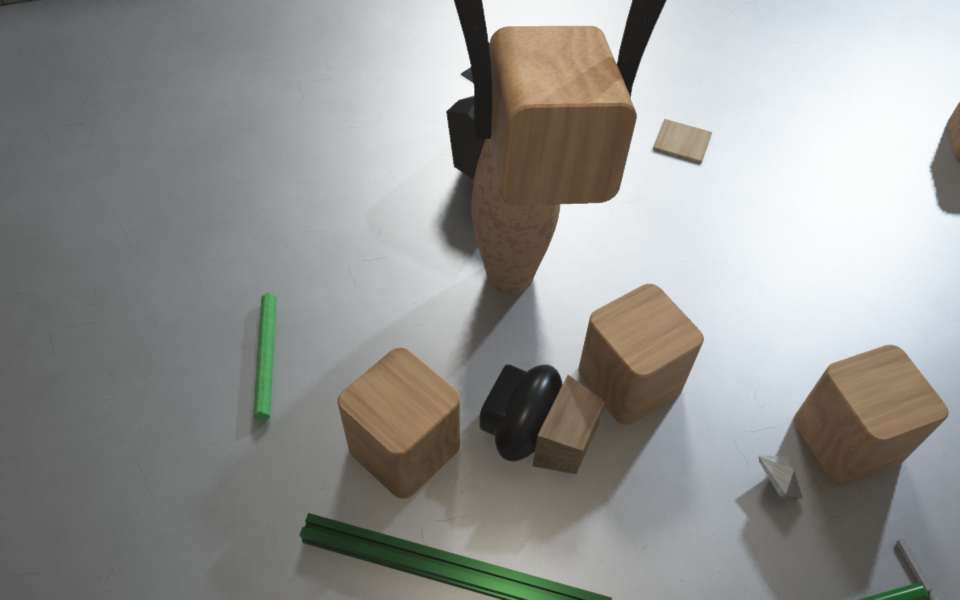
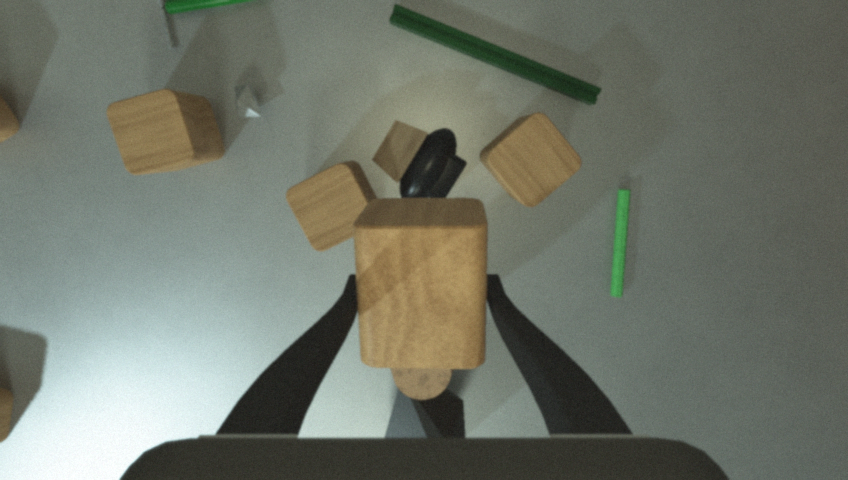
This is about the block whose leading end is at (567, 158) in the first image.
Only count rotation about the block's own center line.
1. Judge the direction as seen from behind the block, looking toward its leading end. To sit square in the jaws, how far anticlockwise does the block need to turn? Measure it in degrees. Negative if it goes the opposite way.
-3
